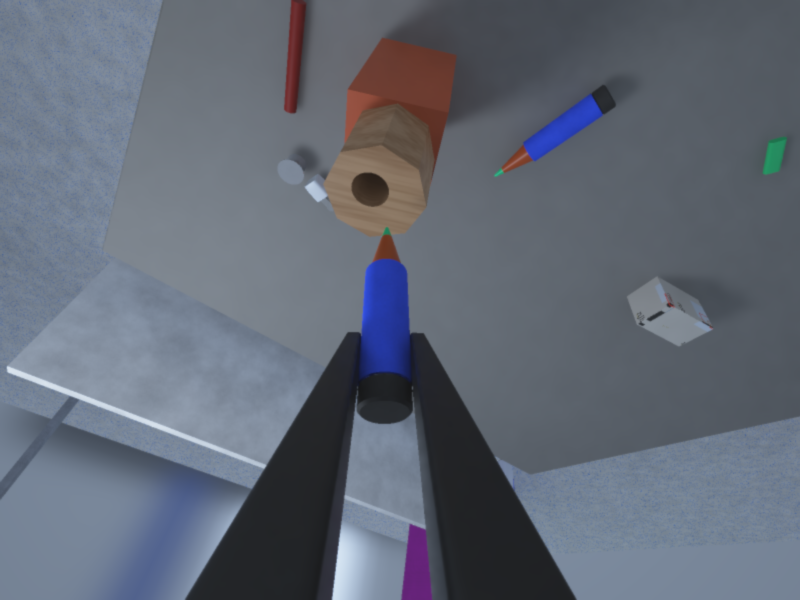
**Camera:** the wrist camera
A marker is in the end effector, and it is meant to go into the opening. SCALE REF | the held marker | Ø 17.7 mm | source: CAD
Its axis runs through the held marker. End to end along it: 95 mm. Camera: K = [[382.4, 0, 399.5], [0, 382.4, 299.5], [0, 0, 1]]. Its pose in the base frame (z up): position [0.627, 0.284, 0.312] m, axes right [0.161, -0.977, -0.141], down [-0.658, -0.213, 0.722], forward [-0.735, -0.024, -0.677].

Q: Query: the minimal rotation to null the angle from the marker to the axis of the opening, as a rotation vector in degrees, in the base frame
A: [-9, -1, 0]

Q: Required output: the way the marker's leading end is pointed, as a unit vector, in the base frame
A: [-0.02, 0.16, -0.99]

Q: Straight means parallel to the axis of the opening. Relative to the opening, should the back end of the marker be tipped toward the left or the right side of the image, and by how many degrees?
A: Toward the left side, 8.7 degrees

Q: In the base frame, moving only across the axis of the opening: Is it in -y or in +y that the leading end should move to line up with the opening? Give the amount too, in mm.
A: +y, 12 mm

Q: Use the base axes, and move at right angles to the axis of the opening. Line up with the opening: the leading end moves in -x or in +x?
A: +x

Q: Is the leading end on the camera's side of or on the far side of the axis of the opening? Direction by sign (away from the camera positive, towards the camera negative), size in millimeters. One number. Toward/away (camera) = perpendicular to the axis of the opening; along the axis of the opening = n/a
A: 9

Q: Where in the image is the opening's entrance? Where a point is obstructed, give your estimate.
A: (370, 190)

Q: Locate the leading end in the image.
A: (386, 228)

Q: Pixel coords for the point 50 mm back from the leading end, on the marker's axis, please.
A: (386, 306)

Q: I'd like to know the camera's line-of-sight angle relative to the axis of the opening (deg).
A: 33.1 degrees

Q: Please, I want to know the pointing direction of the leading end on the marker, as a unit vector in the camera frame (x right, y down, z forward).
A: [-0.02, -0.73, 0.68]

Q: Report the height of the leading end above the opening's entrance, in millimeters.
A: 12 mm

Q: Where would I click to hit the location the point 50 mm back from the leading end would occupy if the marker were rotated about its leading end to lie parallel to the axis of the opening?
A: (365, 304)

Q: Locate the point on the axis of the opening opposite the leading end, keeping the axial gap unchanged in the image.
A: (365, 203)

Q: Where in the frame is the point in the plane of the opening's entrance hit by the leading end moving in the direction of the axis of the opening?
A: (390, 214)
